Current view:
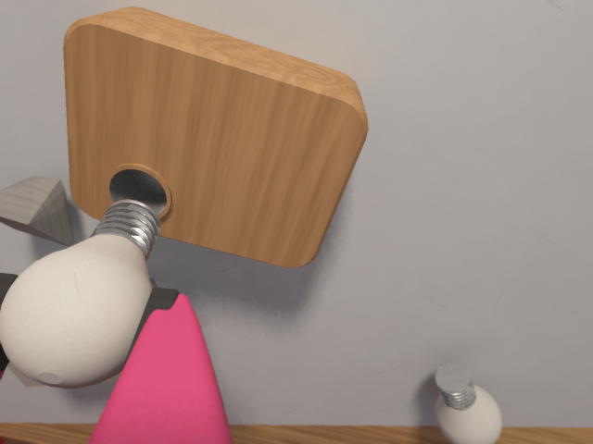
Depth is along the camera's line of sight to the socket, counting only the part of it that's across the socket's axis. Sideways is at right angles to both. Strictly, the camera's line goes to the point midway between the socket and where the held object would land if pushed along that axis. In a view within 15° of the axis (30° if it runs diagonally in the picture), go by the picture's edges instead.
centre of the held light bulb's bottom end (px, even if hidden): (135, 219)
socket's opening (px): (138, 194)
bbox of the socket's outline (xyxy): [109, 169, 166, 218]
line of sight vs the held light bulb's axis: 44°
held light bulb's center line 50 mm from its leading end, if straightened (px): (42, 350)
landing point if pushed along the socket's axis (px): (143, 207)
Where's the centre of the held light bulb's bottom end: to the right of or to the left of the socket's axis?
right
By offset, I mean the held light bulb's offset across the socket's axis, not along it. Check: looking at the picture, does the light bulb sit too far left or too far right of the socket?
Too far right
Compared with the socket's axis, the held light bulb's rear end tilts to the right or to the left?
right
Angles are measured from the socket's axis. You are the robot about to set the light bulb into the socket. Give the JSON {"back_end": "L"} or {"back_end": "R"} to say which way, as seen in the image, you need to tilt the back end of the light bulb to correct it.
{"back_end": "L"}
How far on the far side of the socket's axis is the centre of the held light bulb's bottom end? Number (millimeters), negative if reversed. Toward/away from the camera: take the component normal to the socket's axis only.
+3.3
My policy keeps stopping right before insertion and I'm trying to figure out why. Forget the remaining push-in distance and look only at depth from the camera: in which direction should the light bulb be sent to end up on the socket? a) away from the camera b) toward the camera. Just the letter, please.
b
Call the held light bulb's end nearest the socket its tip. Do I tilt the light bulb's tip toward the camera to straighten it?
No.
